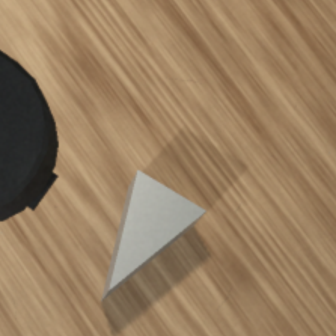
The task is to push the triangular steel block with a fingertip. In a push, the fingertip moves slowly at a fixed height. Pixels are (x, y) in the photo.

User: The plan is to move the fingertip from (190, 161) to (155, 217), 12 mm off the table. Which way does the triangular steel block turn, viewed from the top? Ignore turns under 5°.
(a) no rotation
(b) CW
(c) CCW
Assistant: a

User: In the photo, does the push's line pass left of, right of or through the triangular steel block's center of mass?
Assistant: Through it

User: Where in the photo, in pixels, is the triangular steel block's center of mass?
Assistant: (146, 230)

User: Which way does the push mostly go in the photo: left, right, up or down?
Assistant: down
